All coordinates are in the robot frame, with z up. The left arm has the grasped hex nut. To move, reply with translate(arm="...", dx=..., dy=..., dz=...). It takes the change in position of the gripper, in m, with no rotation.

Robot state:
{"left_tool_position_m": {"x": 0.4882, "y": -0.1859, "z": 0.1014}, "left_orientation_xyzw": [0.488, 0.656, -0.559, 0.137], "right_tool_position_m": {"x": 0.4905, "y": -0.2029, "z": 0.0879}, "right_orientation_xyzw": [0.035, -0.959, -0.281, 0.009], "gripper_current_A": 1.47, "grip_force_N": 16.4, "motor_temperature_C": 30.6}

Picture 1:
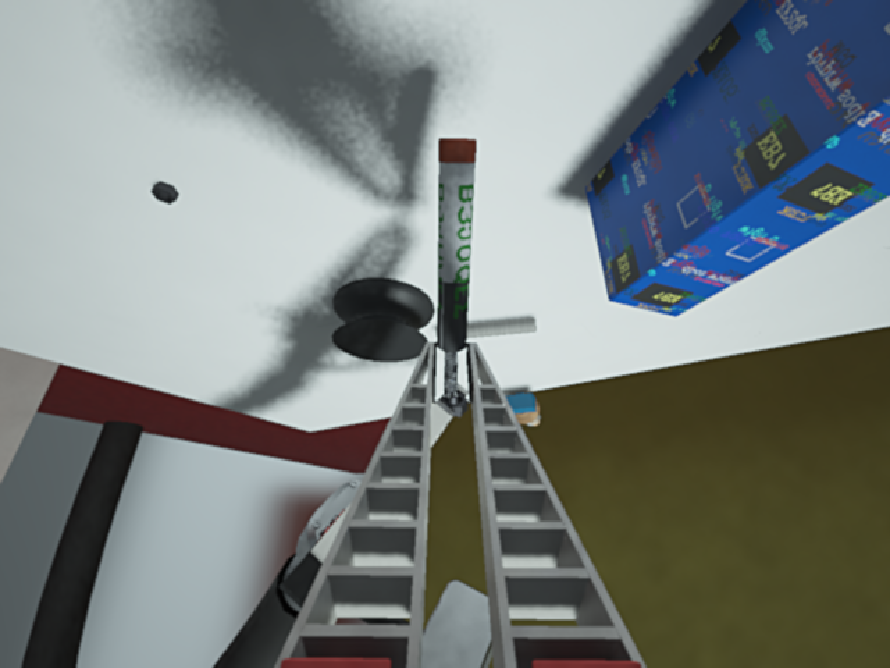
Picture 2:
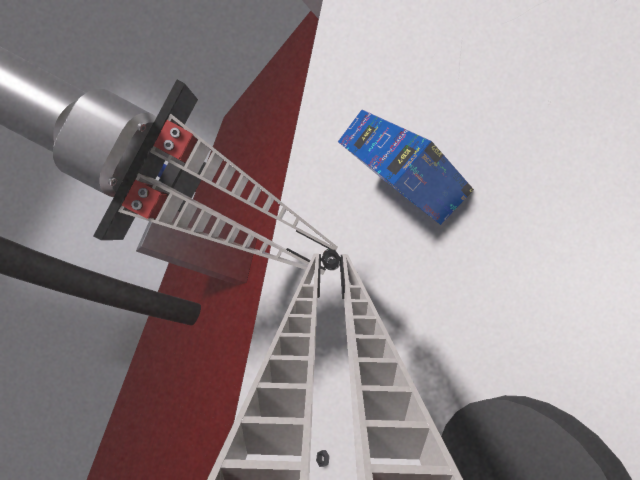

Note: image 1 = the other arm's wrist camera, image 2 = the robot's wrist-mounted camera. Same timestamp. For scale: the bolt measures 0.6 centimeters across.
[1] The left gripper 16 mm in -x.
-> translate(arm="left", dx=-0.0160, dy=0.0000, dz=0.0000)
